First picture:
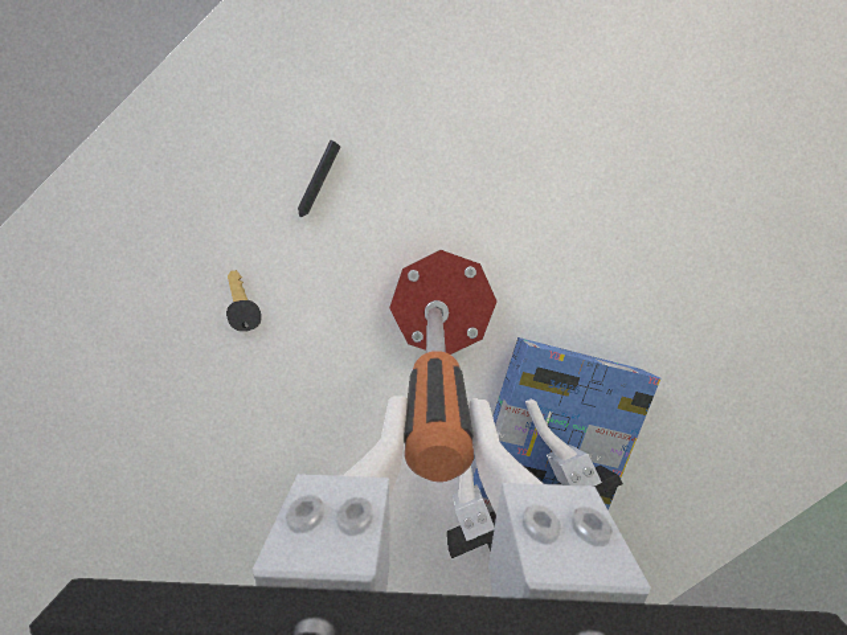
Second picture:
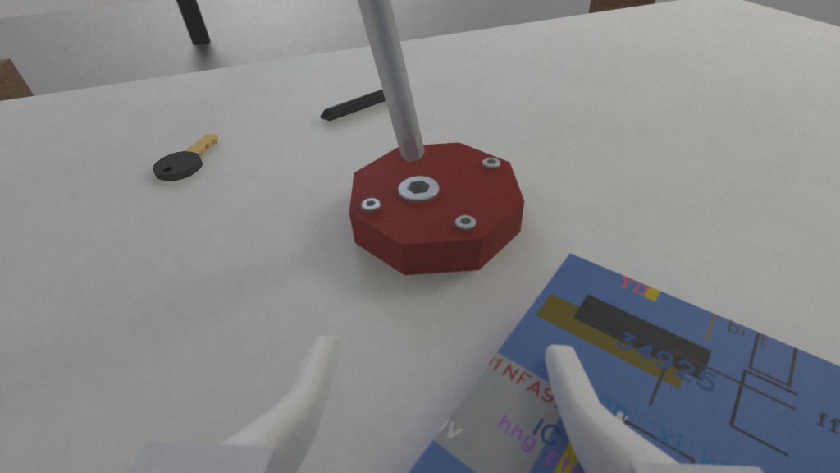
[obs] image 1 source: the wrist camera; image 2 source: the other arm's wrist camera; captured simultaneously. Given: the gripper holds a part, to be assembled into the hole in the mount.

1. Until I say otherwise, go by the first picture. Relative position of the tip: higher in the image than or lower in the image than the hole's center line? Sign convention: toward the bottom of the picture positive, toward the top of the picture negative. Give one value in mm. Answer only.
-1.7
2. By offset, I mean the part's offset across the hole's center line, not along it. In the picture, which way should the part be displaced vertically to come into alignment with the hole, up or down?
Down
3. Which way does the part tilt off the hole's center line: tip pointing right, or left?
Right
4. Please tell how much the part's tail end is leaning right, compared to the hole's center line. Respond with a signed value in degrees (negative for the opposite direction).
-3
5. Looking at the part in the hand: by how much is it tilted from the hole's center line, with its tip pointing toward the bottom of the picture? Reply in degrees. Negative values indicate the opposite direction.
-12
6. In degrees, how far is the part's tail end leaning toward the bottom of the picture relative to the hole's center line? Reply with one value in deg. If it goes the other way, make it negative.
12
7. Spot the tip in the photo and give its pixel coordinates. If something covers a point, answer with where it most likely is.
[434, 313]
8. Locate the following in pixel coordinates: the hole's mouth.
[436, 313]
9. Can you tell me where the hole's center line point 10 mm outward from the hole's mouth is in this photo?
[438, 315]
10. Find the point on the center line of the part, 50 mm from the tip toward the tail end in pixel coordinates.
[436, 355]
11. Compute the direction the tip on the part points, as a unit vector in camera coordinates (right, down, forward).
[0.02, -0.37, 0.93]
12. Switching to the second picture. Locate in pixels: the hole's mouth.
[418, 187]
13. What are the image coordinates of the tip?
[413, 154]
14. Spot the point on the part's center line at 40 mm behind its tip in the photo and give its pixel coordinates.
[385, 44]
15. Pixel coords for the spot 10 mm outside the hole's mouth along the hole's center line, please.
[416, 163]
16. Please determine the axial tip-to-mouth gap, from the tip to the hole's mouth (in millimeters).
11.9 mm
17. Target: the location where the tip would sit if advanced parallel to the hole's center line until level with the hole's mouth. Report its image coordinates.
[415, 183]
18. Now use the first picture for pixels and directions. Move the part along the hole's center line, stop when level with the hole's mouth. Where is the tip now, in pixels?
[433, 310]
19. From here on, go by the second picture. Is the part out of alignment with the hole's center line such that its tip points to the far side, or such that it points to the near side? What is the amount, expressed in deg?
Far side, 9 degrees
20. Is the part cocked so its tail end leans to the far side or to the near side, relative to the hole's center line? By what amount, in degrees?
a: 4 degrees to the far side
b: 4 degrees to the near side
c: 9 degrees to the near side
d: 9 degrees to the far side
c
